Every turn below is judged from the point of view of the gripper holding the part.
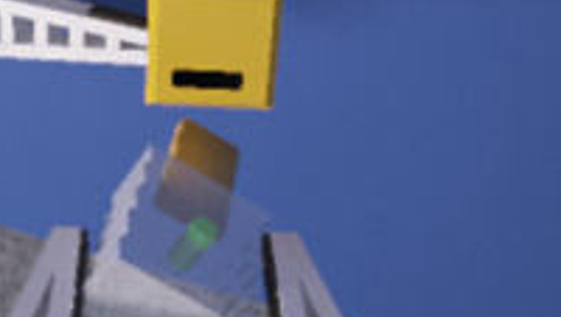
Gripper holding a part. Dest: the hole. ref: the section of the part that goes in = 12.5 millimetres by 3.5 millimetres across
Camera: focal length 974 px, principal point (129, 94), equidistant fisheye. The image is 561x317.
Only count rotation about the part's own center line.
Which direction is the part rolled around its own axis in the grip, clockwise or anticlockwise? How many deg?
clockwise, 29°
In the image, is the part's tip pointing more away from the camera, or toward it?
away
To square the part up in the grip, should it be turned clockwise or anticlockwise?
anticlockwise
